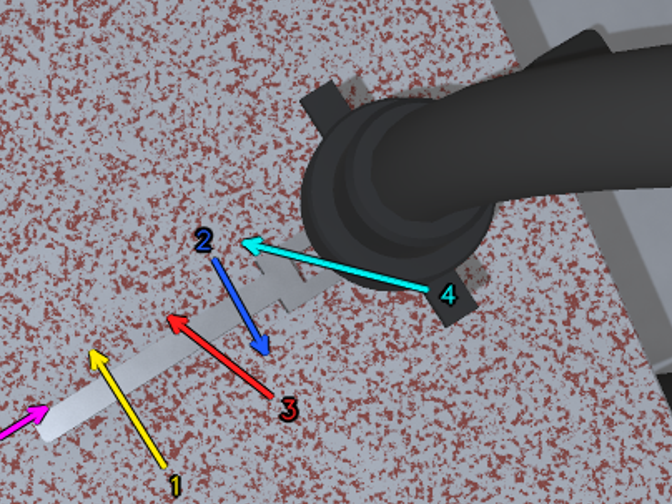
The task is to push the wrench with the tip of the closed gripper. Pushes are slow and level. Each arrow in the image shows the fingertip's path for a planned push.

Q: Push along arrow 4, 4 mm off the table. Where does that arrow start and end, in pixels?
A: From (426, 289) to (245, 243)

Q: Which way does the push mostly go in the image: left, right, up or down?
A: left

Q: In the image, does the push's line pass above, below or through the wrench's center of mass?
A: Above it

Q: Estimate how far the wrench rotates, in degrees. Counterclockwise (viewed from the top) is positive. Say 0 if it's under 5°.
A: 18
